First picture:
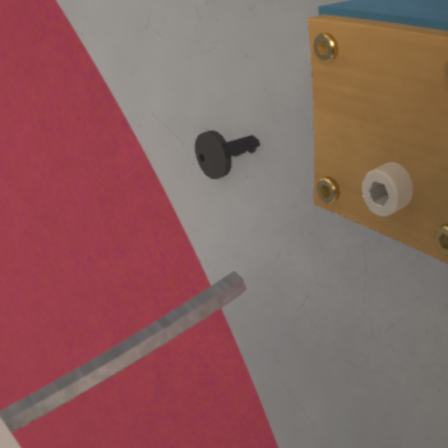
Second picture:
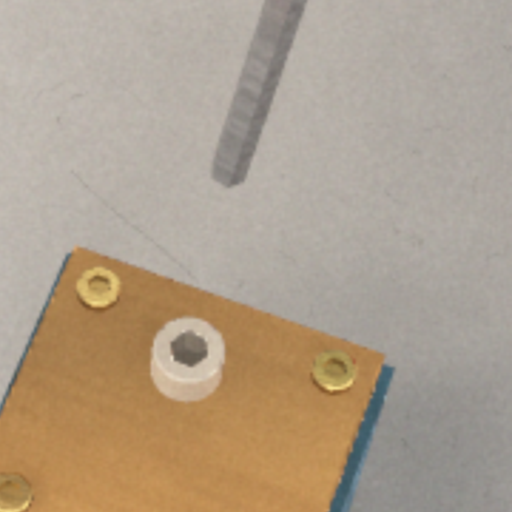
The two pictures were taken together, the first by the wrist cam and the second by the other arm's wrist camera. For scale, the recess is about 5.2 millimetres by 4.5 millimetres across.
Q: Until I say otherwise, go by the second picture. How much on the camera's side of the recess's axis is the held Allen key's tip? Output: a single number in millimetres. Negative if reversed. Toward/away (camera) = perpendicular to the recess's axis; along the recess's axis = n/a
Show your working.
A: The second picture: tip at (227, 174), recess at (189, 348)
The first picture: tip at (239, 281), recess at (378, 193)
Let g be the gap along the axis, d the offset away from the second picture's camera, and s the offset to the right in the second picture
s ≈ 1.6 mm
In the second picture it looks 20.3 mm out along the axis: 0.44 g + 0.9 d - 0.01 s = 20.3
In the first picture it looks 27.4 mm out along the axis: 0.64 g + 0.32 d + 0.69 s = 27.4
Solving: g = 39.4 mm, d = 3.3 mm
Answer: -3.3
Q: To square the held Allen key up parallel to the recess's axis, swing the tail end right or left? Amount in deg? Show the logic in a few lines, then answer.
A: Tip at (227, 174)
20 mm back along its center line: (267, 55)
If it were straight, that would be at (240, 81)
The difference has a component of 22.5 px right
At about 9.34 px/mm, that's 22.5 / 9.34 = 2.4 mm
Its tail end leans asin(2.4 / 20) = 7° that way, so its tip points left
Answer: Left, 7°
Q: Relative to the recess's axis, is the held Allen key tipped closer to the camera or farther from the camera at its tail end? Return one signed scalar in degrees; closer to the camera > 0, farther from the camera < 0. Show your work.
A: If it were straight, the held Allen key would be seen about 30° from end-on
It's seen about 42° from end-on
Its tail end leans 42 - 30 = 12° farther from the camera, so its tip points closer to the camera
Answer: -12
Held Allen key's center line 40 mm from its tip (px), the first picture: (32, 407)
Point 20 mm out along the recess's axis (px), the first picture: (316, 226)
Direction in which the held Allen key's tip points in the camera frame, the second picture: [-0.15, 0.55, 0.82]
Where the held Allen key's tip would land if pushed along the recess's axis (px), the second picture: (204, 325)
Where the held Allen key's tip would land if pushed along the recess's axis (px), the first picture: (374, 211)
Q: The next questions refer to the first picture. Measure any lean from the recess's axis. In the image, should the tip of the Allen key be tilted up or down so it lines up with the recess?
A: down
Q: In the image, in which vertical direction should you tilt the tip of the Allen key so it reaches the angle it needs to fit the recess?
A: Down
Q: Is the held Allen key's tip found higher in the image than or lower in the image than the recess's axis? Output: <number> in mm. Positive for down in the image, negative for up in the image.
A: 2.6
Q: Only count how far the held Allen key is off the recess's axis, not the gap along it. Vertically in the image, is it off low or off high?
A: Low
